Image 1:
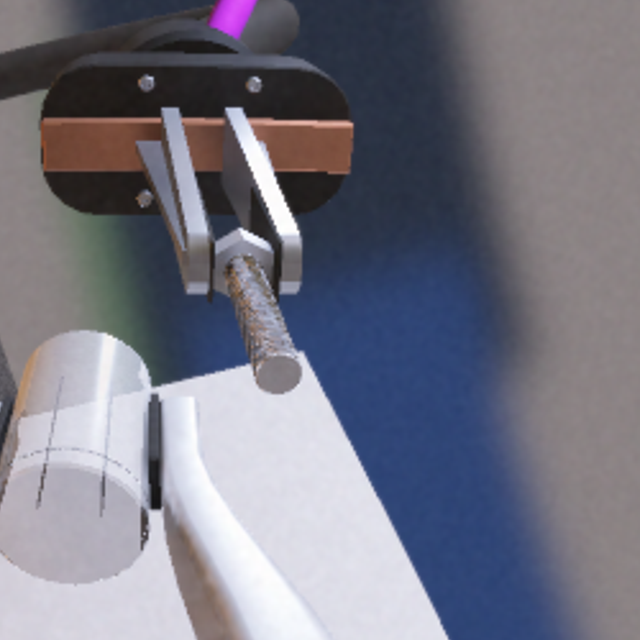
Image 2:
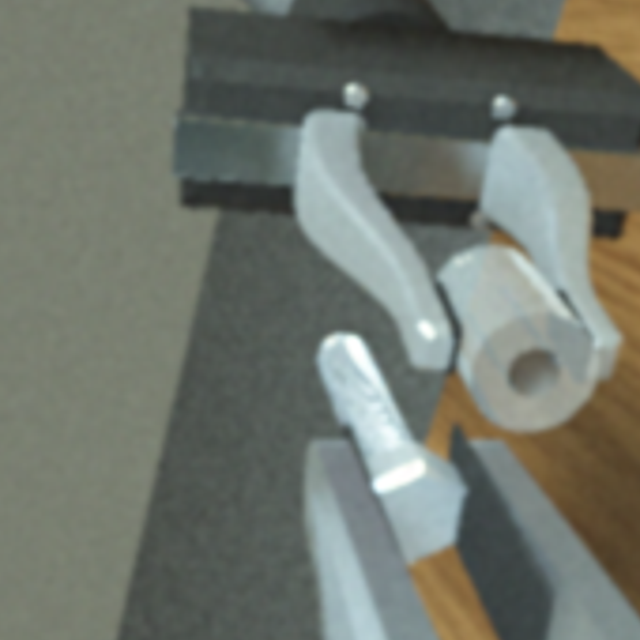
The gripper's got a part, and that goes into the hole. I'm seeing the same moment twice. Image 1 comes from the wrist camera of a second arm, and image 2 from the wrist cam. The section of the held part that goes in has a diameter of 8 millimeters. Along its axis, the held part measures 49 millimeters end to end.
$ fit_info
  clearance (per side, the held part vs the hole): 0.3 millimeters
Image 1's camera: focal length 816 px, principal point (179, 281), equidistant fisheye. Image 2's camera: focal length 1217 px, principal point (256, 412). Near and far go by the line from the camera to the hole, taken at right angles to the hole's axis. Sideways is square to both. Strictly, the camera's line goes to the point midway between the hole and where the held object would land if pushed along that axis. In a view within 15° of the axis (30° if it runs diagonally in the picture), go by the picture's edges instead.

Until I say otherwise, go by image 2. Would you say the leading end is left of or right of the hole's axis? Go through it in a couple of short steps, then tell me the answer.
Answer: Leading end at (343, 357), hole at (534, 373)
Gap along the axis ≈ 0.5 mm
Pushed straight in, it lands at (342, 356)
Its miss has a component of 163.4 px left
Scale that way ≈ 6.51 px/mm
Offset = 163.4 / 6.51 = 25.1 mm
Final answer: left
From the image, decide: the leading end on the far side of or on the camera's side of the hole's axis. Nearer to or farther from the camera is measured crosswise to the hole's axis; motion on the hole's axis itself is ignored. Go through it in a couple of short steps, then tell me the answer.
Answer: Image 2: leading end at (343, 357), hole at (534, 373)
Image 1: leading end at (279, 375), hole at (86, 387)
Let g be the gap along the axis, d the offset away from image 2's camera, and s the offset to the right in image 2
s ≈ -25.1 mm
In image 2 it looks -17.8 mm out along the axis: 0.48 g + 0.87 d + 0.12 s = -17.8
In image 1 it looks 6.0 mm out along the axis: 0.53 g - 0.79 d + 0.32 s = 6.0
Solving: g = 0.6 mm, d = -17.3 mm
Final answer: camera's side
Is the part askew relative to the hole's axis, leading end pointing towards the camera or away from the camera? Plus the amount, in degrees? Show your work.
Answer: If it were straight, the part would be seen about 24° from end-on
It's seen about 25° from end-on
Its tail end leans 25 - 24 = 1° away from the camera, so its leading end points towards the camera
Final answer: towards, 1 degree
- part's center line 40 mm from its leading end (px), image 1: (244, 274)
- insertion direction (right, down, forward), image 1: [0.03, 0.41, -0.91]
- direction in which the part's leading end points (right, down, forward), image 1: [0.07, 0.41, -0.91]
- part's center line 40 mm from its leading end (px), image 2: (397, 483)
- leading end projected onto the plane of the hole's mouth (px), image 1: (279, 376)
